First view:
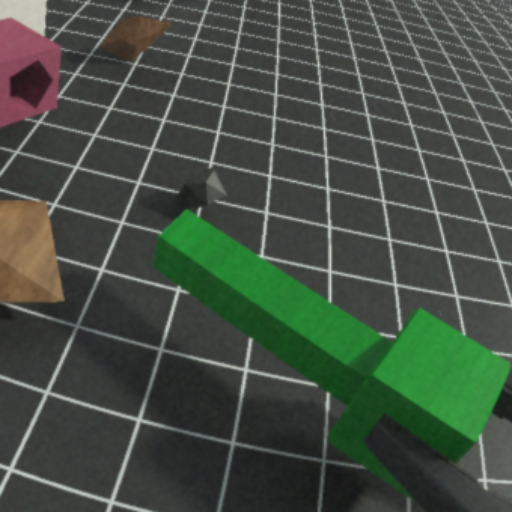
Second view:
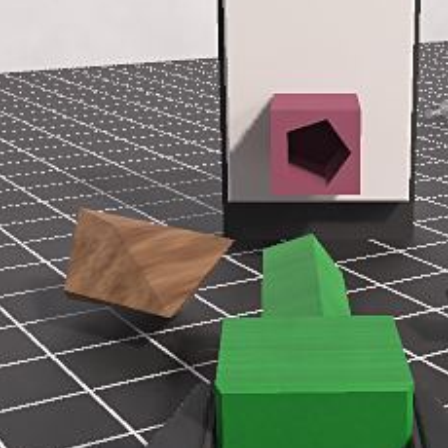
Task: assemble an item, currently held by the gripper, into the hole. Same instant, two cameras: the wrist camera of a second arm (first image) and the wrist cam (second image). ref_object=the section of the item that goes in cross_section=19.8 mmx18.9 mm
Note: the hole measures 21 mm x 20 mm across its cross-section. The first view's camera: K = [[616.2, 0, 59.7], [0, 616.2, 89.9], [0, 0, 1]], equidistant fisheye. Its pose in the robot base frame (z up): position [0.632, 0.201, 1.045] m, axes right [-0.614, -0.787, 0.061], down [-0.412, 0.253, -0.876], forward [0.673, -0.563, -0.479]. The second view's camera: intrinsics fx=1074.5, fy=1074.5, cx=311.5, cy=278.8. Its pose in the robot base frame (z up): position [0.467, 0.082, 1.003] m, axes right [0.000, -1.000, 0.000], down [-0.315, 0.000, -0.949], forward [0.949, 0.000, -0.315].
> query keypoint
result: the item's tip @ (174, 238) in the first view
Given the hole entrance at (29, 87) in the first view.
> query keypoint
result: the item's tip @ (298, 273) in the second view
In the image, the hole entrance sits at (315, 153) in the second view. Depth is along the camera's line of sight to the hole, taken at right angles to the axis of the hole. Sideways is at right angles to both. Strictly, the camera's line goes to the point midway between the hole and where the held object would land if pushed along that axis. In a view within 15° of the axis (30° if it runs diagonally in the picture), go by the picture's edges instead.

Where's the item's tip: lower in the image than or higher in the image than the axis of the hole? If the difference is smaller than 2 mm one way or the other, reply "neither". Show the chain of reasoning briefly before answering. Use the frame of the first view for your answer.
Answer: Tip at (174, 238), hole at (29, 87)
Gap along the axis ≈ 80.2 mm
Pushed straight in, it lands at (19, 119)
Its miss has a component of 32.5 px toward the bottom of the picture
Scale that way ≈ 2.68 px/mm
Offset = 32.5 / 2.68 = 12.1 mm
=> lower

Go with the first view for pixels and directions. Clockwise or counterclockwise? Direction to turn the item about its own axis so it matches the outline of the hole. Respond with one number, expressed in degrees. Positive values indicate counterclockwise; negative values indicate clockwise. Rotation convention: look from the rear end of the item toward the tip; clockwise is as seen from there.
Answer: 0

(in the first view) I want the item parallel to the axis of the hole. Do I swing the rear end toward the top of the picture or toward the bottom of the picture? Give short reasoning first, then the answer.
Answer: Tip at (174, 238)
50 mm back along its center line: (311, 332)
If it were straight, that would be at (307, 337)
The difference has a component of 6.2 px toward the top of the picture
At about 3.81 px/mm, that's 6.2 / 3.81 = 1.6 mm
Its rear end leans asin(1.6 / 50) = 2° that way, so its tip points toward the bottom of the picture
=> down
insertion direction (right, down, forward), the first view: [-0.61, -0.41, 0.67]
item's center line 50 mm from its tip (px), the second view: (304, 349)
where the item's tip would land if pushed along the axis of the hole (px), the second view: (301, 193)

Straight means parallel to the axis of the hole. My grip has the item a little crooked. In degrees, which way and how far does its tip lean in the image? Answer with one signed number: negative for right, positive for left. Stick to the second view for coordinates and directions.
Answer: 2°
